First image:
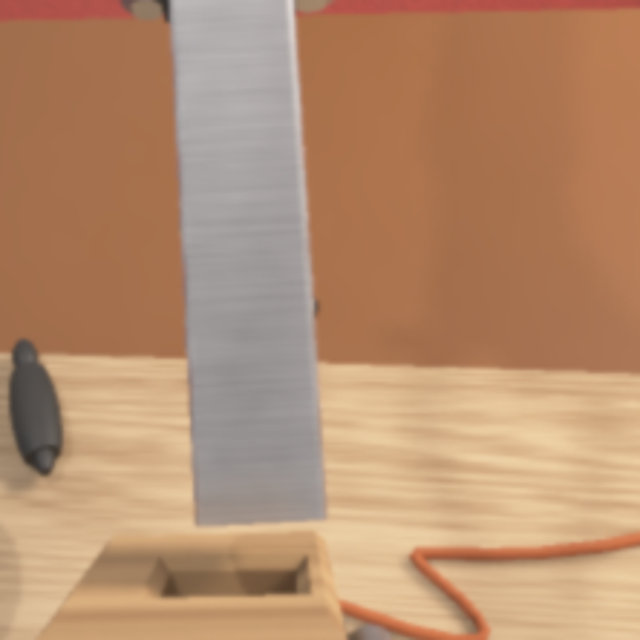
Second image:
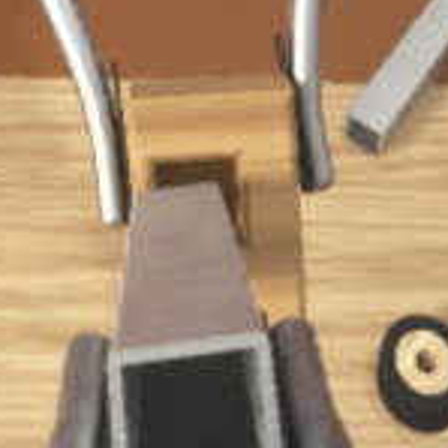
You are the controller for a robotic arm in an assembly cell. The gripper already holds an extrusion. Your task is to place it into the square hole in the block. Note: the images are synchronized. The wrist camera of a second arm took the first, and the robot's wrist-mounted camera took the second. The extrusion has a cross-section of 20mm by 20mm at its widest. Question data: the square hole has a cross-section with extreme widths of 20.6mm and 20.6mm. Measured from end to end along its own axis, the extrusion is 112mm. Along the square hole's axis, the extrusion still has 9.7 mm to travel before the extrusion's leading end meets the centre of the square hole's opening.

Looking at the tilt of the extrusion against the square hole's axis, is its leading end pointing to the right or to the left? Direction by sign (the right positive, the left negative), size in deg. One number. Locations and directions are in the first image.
+1

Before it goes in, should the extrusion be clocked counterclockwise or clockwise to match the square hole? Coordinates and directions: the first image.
clockwise

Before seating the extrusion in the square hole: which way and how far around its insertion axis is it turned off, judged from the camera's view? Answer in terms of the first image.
counterclockwise 3°

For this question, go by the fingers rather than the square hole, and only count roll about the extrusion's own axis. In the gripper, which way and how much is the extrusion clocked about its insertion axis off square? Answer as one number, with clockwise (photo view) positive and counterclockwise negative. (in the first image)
-3°

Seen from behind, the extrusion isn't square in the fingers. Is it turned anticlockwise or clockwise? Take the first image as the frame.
anticlockwise

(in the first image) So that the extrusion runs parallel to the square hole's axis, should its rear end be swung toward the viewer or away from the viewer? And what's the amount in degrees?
Away, 8°

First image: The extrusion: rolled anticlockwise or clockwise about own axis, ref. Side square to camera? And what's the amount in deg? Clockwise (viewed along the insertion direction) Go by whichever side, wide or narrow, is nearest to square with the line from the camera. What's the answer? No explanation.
Anticlockwise, 2°

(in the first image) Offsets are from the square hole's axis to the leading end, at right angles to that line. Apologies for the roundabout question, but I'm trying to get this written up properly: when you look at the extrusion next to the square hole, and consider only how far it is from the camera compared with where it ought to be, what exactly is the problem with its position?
It's too far from the camera

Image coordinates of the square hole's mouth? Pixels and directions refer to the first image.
[229, 573]

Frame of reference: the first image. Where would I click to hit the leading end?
[258, 500]

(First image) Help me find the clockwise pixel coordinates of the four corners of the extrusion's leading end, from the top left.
[197, 483], [314, 477], [329, 520], [194, 527]

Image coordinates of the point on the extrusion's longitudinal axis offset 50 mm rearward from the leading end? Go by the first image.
[240, 185]

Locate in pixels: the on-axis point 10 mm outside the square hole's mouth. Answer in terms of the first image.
[226, 503]

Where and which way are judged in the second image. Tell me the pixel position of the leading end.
[179, 234]

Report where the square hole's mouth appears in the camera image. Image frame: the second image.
[199, 207]

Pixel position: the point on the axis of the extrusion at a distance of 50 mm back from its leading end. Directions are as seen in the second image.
[184, 294]

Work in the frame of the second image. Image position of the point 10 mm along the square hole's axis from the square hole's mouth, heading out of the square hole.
[200, 222]

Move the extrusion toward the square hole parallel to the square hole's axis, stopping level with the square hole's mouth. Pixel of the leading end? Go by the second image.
[179, 219]

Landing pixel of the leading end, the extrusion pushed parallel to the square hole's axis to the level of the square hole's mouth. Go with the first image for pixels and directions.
[261, 568]

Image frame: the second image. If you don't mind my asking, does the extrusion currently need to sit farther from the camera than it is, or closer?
closer

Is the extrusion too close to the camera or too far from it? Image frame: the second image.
Too far

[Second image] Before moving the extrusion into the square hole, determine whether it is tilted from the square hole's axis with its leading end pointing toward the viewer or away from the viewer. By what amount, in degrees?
Away, 8°

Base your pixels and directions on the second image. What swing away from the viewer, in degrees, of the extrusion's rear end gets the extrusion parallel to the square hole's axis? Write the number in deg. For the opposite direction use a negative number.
+8
